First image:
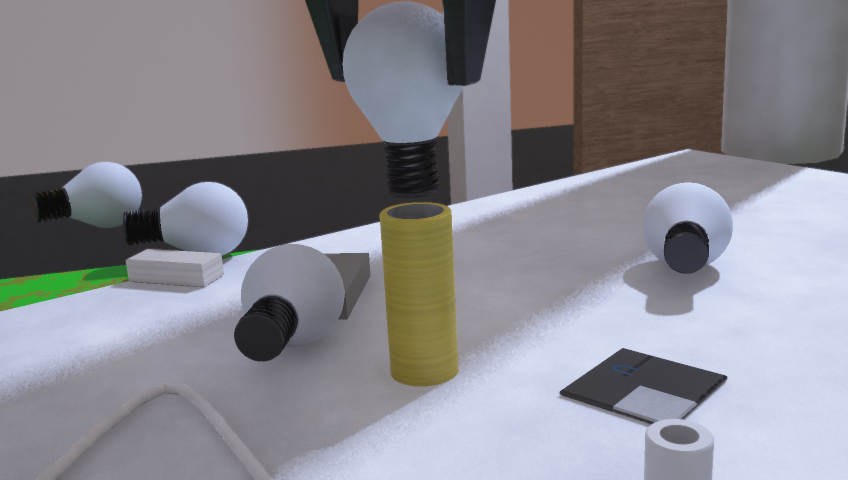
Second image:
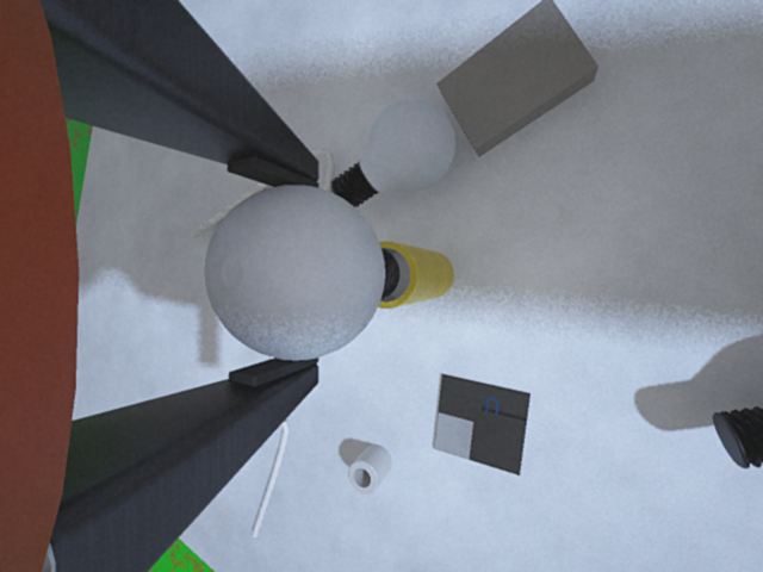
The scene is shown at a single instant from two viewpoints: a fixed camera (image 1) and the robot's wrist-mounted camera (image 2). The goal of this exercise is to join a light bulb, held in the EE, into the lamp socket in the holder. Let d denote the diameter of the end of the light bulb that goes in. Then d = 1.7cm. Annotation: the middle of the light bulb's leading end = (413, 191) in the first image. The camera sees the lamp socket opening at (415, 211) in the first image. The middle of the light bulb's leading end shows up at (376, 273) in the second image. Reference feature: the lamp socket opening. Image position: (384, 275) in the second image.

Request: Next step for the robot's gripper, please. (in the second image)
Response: It's lined up and straight, so slide it straight in.
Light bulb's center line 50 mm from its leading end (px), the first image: (402, 25)
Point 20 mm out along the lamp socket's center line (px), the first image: (411, 148)
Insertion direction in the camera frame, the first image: [0.05, 0.95, 0.29]
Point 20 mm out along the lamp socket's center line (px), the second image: (356, 275)
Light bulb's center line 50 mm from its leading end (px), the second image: (261, 273)
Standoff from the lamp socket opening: 6.5 mm
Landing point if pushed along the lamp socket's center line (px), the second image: (384, 274)
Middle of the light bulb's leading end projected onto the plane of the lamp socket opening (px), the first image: (414, 211)
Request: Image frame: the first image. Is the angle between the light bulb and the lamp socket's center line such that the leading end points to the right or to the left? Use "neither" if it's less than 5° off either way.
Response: neither
